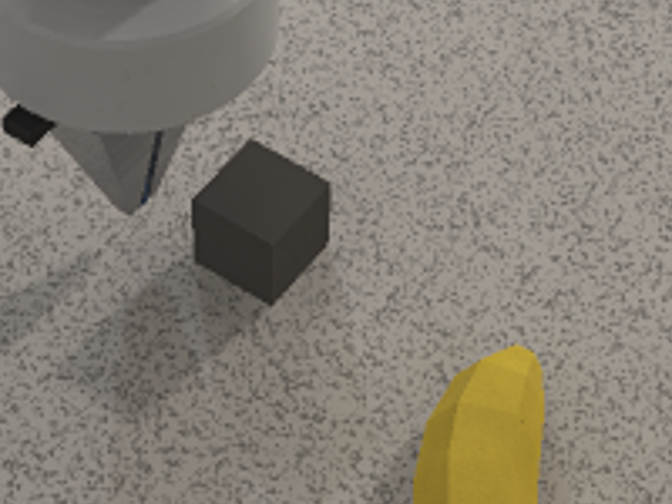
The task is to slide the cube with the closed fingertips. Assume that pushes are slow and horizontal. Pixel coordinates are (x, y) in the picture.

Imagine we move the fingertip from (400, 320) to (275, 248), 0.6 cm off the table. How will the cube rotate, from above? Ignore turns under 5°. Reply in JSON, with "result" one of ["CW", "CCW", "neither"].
{"result": "neither"}
